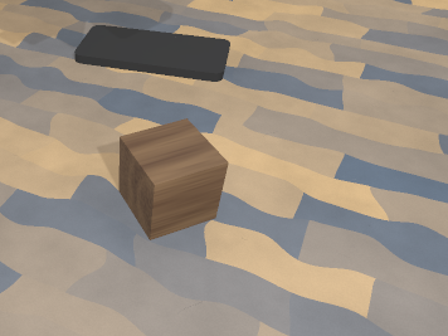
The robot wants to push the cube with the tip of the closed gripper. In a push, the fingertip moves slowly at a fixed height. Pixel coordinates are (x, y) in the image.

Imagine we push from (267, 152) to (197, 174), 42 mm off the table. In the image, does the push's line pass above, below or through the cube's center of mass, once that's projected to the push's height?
Below it

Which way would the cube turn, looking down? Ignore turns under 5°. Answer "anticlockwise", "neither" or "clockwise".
clockwise
